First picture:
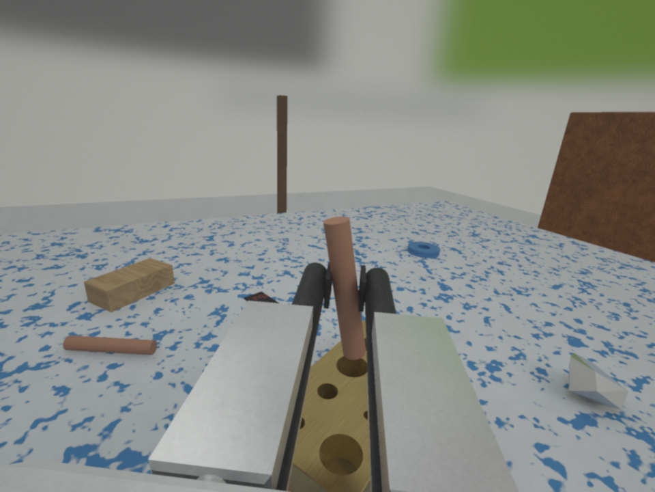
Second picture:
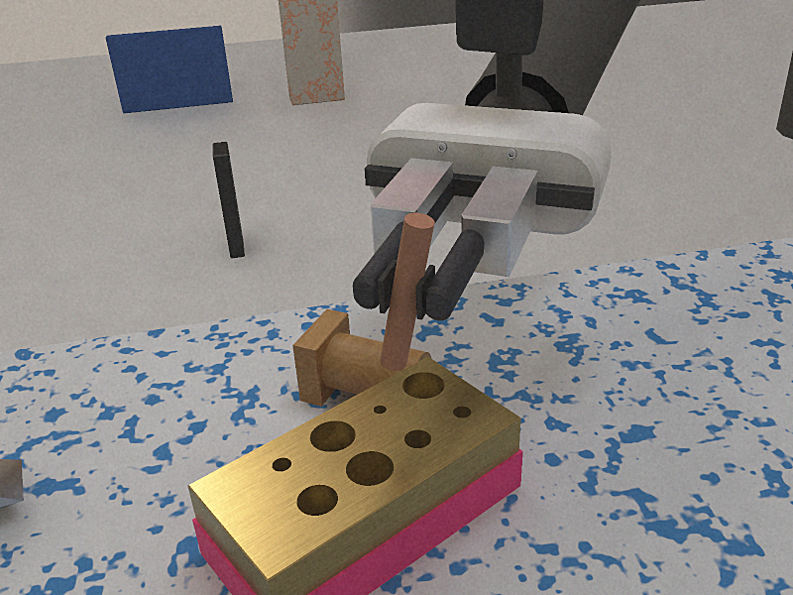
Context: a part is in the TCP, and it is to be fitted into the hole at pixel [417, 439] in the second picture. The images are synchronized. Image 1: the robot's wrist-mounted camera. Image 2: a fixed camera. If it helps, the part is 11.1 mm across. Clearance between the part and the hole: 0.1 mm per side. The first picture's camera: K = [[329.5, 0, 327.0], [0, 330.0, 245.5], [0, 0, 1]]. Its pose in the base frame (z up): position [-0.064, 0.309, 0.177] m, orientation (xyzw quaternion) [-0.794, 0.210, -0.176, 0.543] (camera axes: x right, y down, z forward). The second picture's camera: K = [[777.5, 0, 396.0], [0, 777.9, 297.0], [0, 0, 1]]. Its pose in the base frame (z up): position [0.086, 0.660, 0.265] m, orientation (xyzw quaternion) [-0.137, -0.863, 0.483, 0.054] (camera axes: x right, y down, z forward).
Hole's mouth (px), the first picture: (327, 391)
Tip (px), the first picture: (354, 352)
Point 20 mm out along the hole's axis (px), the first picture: (329, 361)
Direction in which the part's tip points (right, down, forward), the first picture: [0.14, 0.93, 0.34]
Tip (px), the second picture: (393, 361)
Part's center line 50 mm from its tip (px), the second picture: (412, 259)
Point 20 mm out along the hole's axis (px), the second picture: (416, 401)
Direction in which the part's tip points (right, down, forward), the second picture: [-0.14, 0.81, 0.57]
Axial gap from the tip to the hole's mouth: 32.6 mm
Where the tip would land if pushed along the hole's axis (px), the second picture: (396, 422)
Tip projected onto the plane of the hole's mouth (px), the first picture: (349, 403)
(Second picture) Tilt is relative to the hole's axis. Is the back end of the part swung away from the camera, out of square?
No
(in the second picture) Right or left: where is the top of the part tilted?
right
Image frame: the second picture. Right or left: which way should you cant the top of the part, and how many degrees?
Left, 10 degrees
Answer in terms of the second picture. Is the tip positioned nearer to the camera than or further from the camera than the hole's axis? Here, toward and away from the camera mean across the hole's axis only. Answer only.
Further
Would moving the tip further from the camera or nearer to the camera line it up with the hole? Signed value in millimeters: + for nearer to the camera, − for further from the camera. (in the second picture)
+10.8
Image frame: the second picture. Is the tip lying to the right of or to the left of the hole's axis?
Left
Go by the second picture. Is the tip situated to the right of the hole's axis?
No
